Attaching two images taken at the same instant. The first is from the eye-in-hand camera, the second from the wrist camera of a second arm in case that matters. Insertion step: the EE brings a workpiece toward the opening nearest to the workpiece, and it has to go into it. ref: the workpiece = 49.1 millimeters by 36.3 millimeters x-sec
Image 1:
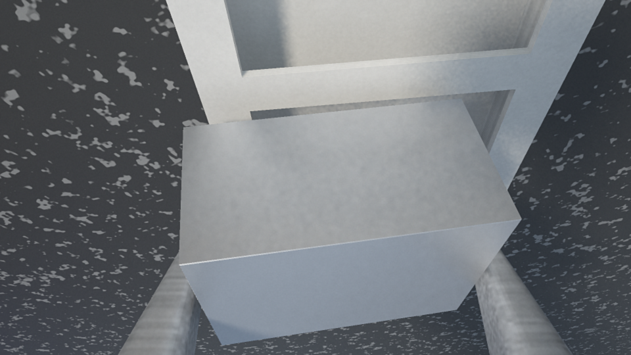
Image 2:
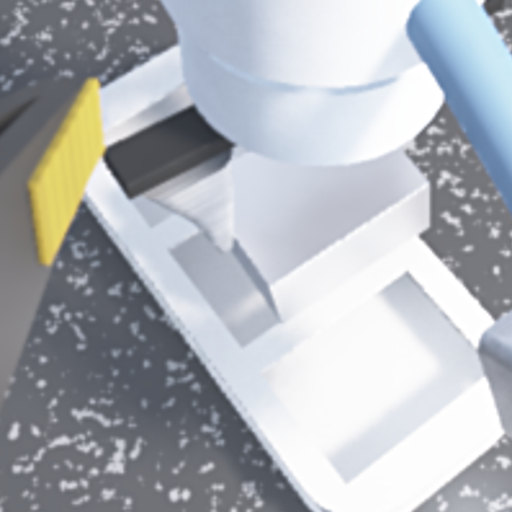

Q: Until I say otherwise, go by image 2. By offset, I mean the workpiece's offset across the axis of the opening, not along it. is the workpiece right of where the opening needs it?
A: yes
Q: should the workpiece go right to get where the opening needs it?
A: no
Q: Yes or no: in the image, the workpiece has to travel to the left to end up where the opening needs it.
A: Yes
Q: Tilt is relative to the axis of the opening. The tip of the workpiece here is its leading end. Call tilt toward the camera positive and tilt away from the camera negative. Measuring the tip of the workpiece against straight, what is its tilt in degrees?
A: -2.6°
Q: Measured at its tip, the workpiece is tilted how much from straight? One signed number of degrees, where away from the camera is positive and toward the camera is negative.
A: +2.6°
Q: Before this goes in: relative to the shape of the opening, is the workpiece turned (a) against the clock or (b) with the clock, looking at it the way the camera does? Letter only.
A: b
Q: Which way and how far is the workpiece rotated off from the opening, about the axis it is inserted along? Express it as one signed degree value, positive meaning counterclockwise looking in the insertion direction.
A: -3.3°
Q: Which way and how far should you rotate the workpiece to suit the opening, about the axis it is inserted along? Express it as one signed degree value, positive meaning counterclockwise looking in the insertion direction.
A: +3.3°
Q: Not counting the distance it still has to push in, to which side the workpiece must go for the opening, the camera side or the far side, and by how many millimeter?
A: To the camera side, 2.9 mm.
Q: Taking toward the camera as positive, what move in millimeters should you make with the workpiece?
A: 2.9 mm
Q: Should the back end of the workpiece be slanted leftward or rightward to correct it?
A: It should be slanted rightward.
